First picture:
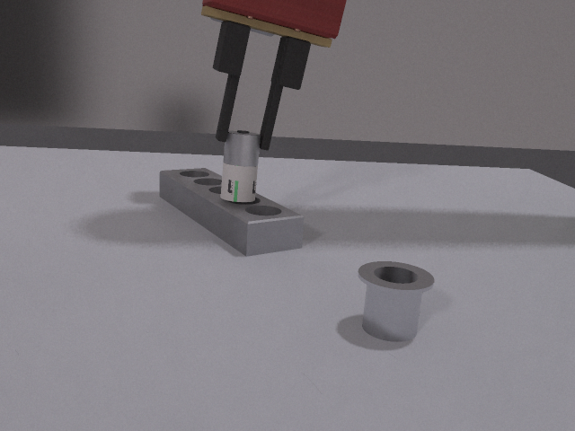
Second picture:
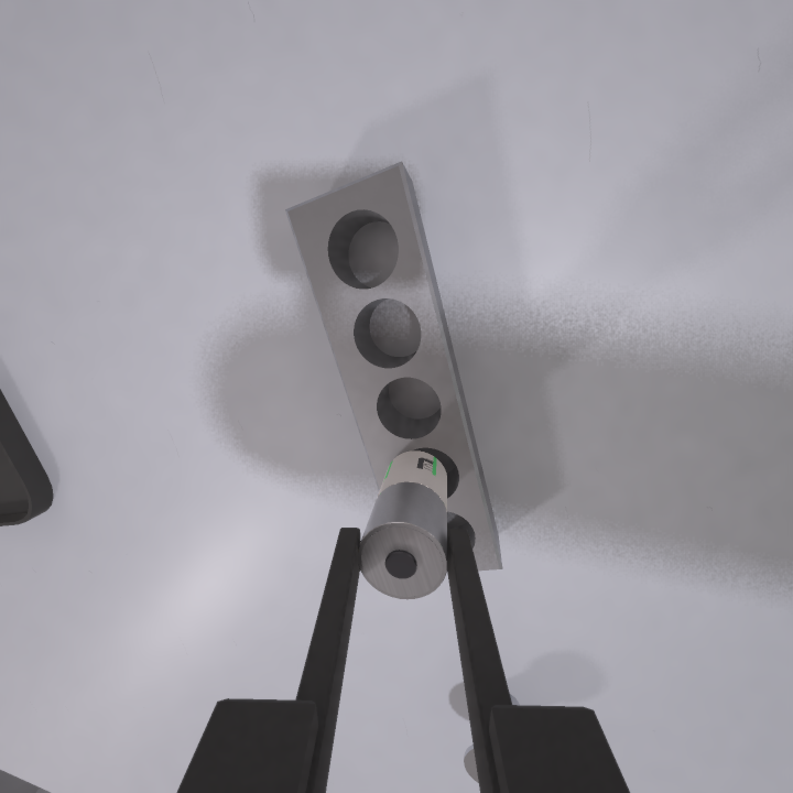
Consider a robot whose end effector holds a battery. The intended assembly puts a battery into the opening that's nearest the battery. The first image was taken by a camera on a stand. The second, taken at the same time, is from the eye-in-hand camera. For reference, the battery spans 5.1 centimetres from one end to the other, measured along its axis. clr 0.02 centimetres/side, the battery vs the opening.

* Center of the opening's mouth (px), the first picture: [243, 199]
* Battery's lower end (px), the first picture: [237, 198]
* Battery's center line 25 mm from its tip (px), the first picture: [240, 166]
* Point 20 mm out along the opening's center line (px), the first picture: [244, 174]
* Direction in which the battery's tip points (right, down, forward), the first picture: [-0.10, 0.97, 0.21]
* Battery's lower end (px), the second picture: [416, 478]
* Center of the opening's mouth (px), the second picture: [427, 476]
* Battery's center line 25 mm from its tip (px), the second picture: [410, 512]
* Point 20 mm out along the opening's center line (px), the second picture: [421, 504]
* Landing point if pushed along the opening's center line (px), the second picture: [416, 477]
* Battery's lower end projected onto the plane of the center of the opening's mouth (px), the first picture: [237, 200]

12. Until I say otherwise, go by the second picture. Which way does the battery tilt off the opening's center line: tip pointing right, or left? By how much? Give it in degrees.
2 degrees left

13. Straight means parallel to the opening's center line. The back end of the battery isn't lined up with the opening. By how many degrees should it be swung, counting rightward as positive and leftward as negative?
-2°

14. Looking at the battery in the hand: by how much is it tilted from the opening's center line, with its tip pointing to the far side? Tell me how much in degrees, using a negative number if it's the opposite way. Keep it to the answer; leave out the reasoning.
4

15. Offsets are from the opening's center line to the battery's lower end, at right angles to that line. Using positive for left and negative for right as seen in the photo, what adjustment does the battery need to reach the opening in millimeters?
-4.3 mm

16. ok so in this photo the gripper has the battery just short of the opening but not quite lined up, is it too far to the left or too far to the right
too far to the left

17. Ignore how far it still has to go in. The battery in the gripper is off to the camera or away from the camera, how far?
Away from the camera, 2.0 mm.

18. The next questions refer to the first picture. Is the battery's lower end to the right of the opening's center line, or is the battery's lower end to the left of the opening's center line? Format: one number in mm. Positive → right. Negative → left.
-4.3
